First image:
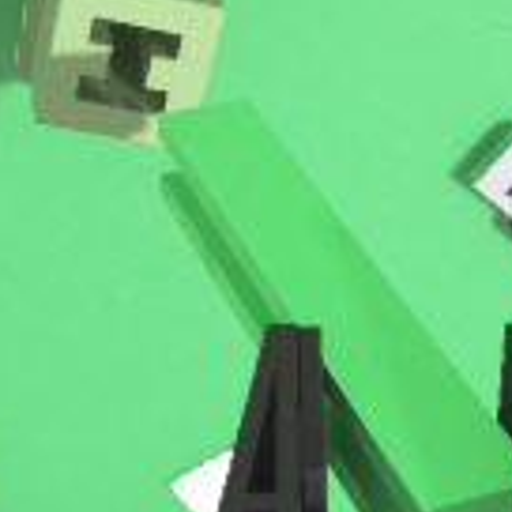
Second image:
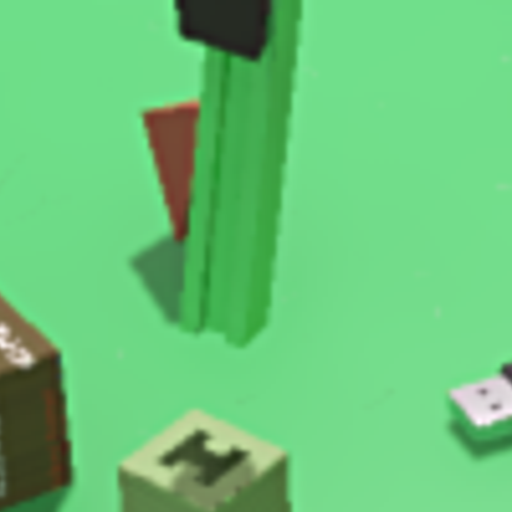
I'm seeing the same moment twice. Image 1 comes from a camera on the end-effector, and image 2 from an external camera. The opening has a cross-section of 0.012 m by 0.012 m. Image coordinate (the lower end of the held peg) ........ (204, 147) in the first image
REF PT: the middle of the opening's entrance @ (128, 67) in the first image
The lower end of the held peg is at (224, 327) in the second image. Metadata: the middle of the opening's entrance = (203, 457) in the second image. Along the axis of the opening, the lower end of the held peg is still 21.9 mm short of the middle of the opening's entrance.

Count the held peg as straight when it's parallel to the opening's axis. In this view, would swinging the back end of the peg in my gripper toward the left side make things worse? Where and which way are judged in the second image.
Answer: No
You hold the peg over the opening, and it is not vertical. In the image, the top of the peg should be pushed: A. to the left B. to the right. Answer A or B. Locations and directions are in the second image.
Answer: A
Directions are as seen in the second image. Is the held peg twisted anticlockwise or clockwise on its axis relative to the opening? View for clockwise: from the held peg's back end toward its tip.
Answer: Anticlockwise
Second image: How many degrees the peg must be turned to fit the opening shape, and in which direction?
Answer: 16° clockwise
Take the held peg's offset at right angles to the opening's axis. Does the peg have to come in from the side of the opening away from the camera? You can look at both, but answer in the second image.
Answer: Yes
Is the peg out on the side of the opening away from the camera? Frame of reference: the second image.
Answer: Yes
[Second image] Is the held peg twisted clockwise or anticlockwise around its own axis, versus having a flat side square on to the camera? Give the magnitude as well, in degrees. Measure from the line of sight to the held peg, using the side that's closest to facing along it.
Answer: Unclear from this view: probably between 44° clockwise and 14° clockwise. A closer look or another angle would help.
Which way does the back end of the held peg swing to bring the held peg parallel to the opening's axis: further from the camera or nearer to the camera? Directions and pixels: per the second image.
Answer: Nearer
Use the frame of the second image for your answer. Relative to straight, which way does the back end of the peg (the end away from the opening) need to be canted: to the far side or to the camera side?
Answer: Camera side
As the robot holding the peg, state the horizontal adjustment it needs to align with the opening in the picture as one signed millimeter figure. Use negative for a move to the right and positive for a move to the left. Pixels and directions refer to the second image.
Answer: +5 mm
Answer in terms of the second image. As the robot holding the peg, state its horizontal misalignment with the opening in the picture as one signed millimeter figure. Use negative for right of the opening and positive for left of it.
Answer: -5 mm
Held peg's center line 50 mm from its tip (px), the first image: (361, 375)
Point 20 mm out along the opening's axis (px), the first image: (138, 131)
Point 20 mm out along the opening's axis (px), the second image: (196, 360)
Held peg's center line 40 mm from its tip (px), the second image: (247, 95)
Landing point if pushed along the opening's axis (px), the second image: (230, 435)
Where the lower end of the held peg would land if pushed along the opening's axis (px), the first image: (188, 77)
